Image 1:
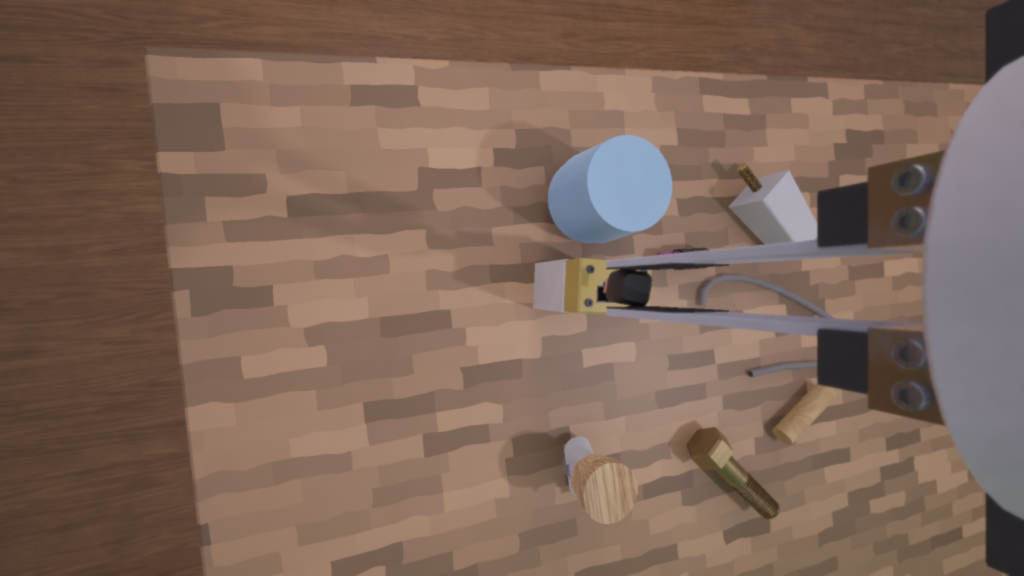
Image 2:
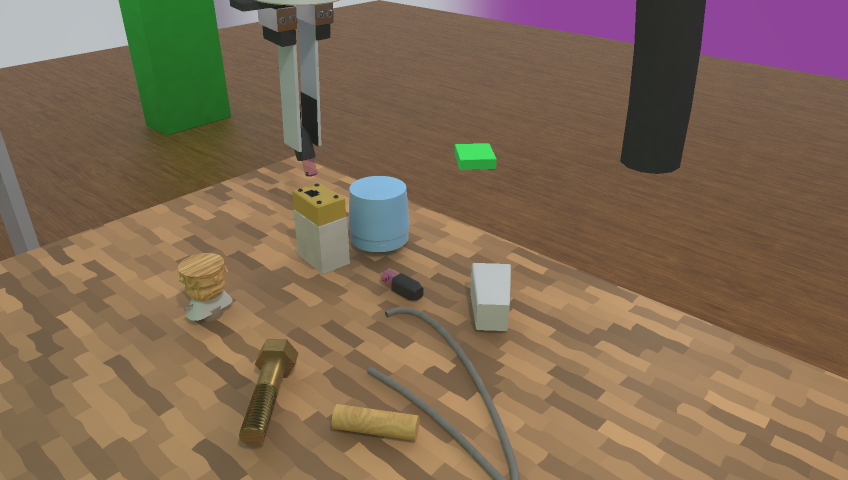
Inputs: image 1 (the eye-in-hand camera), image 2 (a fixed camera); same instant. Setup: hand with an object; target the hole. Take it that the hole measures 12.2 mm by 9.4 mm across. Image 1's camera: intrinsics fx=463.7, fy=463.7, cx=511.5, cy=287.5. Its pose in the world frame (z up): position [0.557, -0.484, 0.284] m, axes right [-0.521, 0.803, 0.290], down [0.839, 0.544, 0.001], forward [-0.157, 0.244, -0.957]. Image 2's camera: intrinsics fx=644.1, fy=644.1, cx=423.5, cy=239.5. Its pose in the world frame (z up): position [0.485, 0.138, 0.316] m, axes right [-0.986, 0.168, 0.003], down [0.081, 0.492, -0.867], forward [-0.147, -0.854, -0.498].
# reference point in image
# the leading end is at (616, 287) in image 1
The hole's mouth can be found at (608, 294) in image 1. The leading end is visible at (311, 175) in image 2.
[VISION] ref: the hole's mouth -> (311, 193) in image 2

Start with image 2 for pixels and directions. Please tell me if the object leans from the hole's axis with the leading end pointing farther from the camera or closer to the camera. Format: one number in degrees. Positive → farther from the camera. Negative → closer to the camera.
-16
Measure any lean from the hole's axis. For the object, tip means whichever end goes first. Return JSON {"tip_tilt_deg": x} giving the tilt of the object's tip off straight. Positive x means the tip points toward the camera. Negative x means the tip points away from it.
{"tip_tilt_deg": 16}
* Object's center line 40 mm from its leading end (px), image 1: (635, 288)
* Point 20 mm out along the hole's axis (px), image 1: (628, 295)
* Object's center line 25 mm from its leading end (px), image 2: (303, 147)
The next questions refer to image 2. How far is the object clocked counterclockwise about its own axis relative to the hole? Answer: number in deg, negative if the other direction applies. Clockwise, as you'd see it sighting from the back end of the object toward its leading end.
-7
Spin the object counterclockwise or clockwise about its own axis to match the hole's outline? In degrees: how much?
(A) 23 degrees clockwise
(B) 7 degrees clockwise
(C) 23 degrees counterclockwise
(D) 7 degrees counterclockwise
D
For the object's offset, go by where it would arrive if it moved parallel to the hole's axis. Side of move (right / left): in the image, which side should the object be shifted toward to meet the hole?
Left
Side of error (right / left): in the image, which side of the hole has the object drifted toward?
Right
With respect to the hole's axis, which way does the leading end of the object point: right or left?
Right
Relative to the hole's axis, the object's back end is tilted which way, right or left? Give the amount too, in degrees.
Left, 10 degrees
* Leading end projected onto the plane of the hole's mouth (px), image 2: (312, 190)
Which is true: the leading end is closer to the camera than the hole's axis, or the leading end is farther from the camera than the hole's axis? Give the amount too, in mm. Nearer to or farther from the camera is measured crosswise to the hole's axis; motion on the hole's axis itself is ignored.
Farther, 5 mm
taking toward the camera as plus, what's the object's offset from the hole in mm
-5 mm
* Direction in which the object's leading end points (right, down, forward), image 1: [0.03, -0.01, 1.00]
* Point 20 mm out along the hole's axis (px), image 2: (309, 172)
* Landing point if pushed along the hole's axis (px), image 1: (601, 287)
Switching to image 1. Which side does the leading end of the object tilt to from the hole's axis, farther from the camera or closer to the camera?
Farther
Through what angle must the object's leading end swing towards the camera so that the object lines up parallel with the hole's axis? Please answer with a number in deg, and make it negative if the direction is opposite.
19
